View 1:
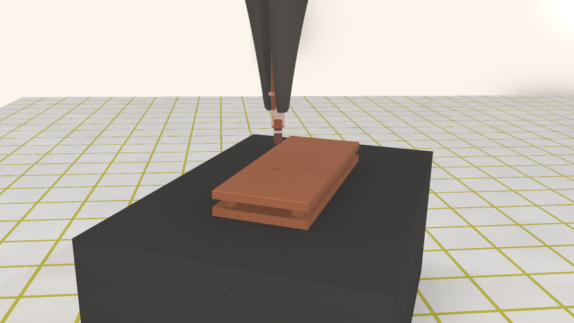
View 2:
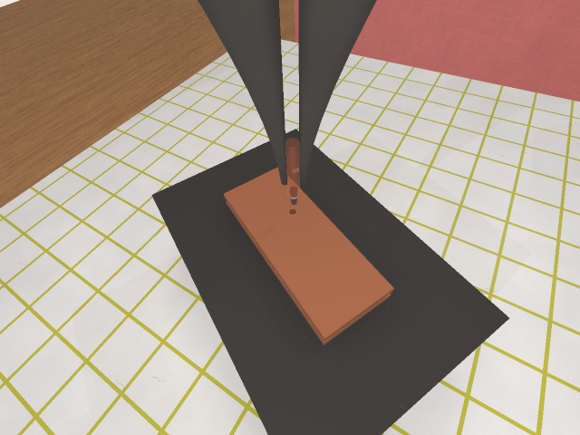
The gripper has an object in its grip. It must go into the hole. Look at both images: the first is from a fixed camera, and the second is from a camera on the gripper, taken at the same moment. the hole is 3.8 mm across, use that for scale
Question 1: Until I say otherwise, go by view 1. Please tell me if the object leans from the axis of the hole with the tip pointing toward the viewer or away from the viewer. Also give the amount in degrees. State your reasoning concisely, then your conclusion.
If it were straight, the object would be seen about 76° from end-on
It's seen about 77° from end-on
Its back end leans 77 - 76 = 1° away from the viewer, so its tip points toward the viewer
Answer: 1° toward
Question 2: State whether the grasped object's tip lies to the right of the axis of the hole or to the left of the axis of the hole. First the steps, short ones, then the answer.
Tip at (277, 142), hole at (274, 169)
Gap along the axis ≈ 11.1 mm
Pushed straight in, it lands at (277, 167)
Its miss has a component of 3.2 px to the right
Scale that way ≈ 2.29 px/mm
Offset = 3.2 / 2.29 = 1.4 mm
Answer: Right
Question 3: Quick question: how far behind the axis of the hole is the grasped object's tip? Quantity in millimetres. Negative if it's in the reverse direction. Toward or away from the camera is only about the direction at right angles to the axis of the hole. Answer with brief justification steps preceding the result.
View 1: tip at (277, 142), hole at (274, 169)
View 2: tip at (293, 202), hole at (292, 211)
Let g be the gap along the axis, d the offset away from view 1's camera, and s the offset to the right in view 1
s ≈ 1.4 mm
In view 1 it looks 11.3 mm out along the axis: 0.96 g + 0.3 d = 11.3
In view 2 it looks 1.0 mm across the axis (right is positive): 0.76 d - 0.65 s = 1.0
Solving: g = 11.0 mm, d = 2.5 mm
Answer: 2.5
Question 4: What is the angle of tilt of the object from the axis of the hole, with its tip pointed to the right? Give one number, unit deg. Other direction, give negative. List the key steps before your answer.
Tip at (277, 142)
10 mm back along its center line: (277, 120)
If it were straight, that would be at (278, 120)
The difference has a component of 0.4 px to the left
At about 2.34 px/mm, that's 0.4 / 2.34 = 0.2 mm
Its back end leans asin(0.2 / 10) = 1° that way, so its tip points to the right
Answer: 1
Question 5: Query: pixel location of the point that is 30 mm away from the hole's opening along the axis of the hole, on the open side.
(275, 100)
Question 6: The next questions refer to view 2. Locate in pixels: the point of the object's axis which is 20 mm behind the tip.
(293, 173)
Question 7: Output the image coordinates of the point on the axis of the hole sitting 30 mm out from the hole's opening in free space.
(289, 171)
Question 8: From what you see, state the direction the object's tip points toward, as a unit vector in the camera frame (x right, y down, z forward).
[0.04, 0.60, 0.80]
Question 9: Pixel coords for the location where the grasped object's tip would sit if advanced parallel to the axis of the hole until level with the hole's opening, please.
(294, 215)
